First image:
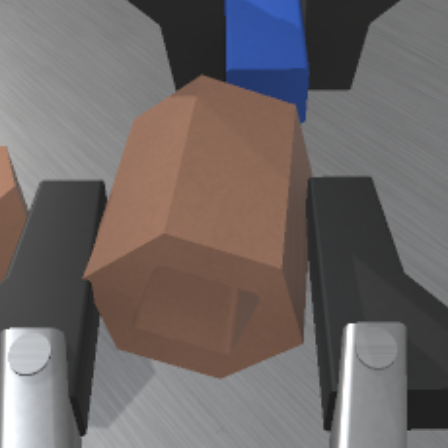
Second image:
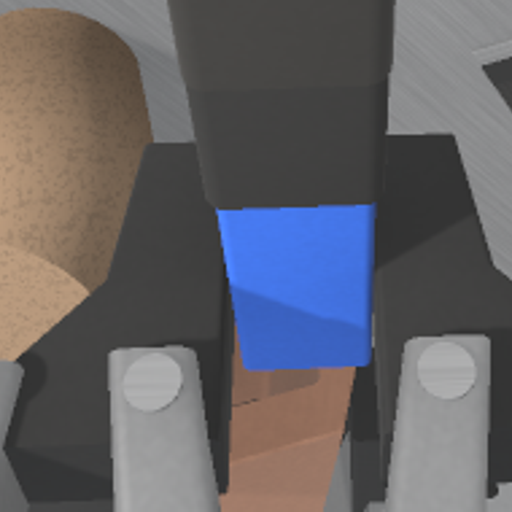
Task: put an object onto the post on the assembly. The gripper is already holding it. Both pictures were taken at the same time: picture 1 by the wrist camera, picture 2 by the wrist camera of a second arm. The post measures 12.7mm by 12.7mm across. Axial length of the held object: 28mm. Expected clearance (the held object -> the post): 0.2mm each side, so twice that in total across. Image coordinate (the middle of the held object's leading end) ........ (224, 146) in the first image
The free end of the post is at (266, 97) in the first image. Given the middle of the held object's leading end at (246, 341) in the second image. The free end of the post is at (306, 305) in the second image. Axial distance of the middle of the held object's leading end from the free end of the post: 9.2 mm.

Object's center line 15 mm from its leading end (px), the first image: (209, 226)
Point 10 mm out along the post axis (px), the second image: (308, 345)
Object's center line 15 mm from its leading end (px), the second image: (236, 409)
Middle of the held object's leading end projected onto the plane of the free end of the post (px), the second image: (240, 303)
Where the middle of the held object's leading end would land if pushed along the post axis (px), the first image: (223, 99)
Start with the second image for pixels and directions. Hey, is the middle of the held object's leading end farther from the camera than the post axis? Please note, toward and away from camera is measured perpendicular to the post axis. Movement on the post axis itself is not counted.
Yes
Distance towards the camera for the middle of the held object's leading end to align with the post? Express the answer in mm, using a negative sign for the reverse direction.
+1
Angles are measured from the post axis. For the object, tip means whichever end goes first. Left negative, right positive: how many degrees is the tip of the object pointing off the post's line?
8°
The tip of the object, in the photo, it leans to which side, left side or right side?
right
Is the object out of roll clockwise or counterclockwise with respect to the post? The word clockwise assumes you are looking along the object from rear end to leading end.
Clockwise
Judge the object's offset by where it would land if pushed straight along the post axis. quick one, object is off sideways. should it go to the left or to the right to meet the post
to the right
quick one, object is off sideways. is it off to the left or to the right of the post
to the left
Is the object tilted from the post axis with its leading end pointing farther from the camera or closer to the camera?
Farther
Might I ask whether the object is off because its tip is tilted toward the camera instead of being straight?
No
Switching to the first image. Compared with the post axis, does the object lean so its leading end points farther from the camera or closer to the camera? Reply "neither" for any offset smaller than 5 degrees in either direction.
Farther
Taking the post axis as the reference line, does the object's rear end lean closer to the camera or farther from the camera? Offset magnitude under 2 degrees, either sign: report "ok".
Closer
